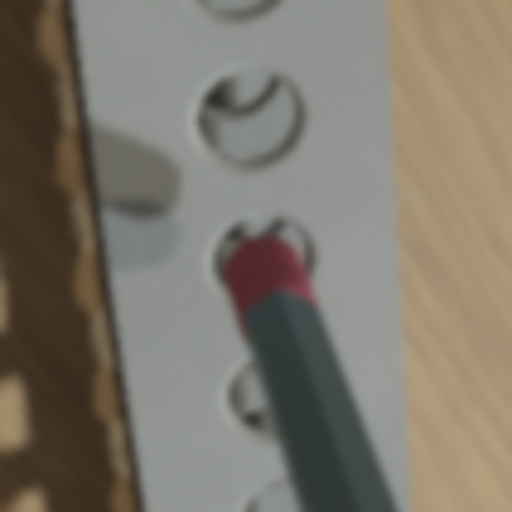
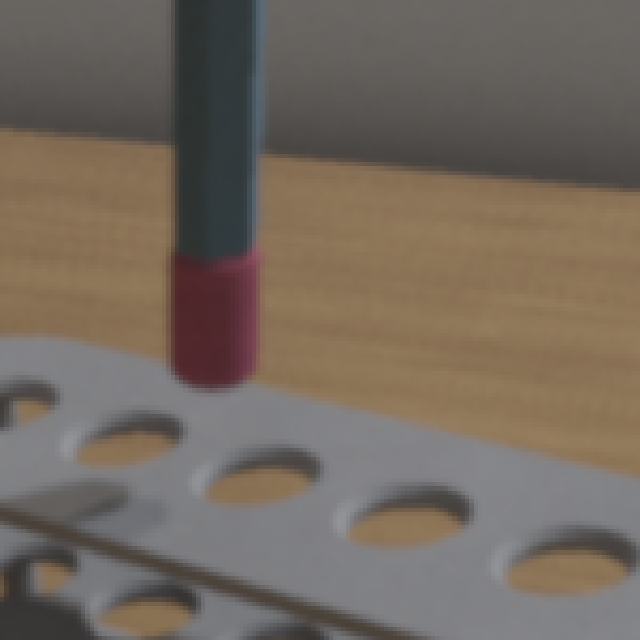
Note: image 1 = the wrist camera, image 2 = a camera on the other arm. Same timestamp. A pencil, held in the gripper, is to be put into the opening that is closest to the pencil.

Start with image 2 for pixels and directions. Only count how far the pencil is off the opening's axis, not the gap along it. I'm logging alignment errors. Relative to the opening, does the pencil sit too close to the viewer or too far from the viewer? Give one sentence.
It sits too far from the viewer.
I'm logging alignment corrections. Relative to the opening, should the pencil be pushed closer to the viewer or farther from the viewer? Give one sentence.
It should be pushed closer to the viewer.
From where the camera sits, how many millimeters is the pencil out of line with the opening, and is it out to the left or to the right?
4 mm, to the left
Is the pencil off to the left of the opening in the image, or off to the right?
It's off to the left.
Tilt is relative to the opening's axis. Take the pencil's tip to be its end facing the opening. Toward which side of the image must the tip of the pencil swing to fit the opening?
Right
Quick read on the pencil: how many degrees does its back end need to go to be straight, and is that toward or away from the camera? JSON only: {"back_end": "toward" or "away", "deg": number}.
{"back_end": "away", "deg": 2}
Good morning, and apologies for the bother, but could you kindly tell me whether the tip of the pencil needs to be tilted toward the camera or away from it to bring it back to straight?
Toward
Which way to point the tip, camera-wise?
Toward the camera.
